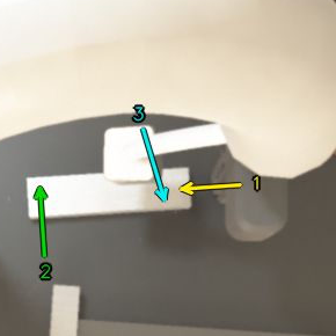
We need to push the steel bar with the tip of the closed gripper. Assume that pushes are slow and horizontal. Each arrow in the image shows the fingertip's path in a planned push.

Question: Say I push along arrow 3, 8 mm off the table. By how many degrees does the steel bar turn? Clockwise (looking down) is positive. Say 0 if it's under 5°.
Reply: 26

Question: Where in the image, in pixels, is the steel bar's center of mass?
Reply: [108, 193]

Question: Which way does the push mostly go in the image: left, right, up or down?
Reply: down

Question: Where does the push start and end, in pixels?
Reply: From [143, 129] to [164, 199]
